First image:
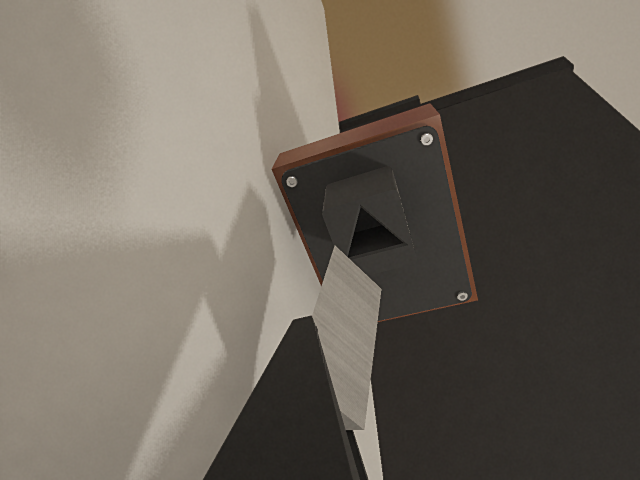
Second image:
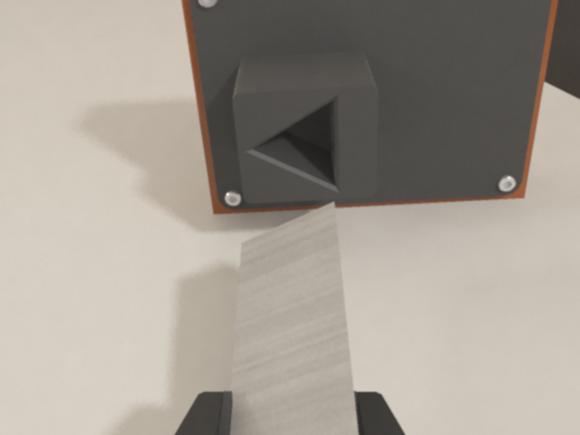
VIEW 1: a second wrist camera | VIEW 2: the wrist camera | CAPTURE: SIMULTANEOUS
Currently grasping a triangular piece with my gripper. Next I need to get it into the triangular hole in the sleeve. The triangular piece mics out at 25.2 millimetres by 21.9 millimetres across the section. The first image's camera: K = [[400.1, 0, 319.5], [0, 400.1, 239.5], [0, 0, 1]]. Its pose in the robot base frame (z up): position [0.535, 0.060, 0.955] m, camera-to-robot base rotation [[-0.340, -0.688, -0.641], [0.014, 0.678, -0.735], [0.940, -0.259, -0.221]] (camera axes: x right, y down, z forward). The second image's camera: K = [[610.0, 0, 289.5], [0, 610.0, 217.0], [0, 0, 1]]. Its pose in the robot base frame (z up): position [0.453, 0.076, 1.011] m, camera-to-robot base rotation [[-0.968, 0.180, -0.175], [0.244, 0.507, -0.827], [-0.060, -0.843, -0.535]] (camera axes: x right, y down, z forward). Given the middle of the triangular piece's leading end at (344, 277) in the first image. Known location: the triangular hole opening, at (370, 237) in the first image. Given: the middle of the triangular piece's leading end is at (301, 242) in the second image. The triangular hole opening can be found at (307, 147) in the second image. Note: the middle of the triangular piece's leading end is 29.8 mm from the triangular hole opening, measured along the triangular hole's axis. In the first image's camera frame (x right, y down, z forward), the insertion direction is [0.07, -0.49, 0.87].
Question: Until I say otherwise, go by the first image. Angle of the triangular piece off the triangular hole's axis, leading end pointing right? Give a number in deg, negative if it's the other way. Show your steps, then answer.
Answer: Leading end at (344, 277)
30 mm back along its center line: (330, 333)
If it were straight, that would be at (343, 331)
The difference has a component of 13.1 px left
At about 3.16 px/mm, that's 13.1 / 3.16 = 4.1 mm
Its rear end leans asin(4.1 / 30) = 8° that way, so its leading end points right
Final answer: 8

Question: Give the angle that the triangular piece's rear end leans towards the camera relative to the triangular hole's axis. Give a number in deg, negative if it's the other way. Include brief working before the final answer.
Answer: If it were straight, the triangular piece would be seen about 35° from end-on
It's seen about 38° from end-on
Its rear end leans 38 - 35 = 3° away from the camera, so its leading end points towards the camera
Final answer: -3

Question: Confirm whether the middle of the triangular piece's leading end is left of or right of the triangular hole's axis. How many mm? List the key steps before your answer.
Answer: Leading end at (344, 277), triangular hole at (370, 237)
Gap along the axis ≈ 29.8 mm
Pushed straight in, it lands at (345, 238)
Its miss has a component of 24.8 px left
Scale that way ≈ 2.27 px/mm
Offset = 24.8 / 2.27 = 10.9 mm
Final answer: left, 10.9 mm

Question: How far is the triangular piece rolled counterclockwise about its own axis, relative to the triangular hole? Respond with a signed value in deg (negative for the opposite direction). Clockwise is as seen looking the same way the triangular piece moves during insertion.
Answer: -3
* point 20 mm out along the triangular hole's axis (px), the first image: (372, 262)
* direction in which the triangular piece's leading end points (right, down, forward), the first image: [0.20, -0.52, 0.83]
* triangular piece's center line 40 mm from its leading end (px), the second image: (306, 383)
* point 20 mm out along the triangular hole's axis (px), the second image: (309, 183)
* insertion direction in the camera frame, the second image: [0.00, -0.54, 0.84]
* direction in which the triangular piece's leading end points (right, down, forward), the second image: [-0.01, -0.65, 0.76]
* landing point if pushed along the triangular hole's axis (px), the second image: (299, 182)
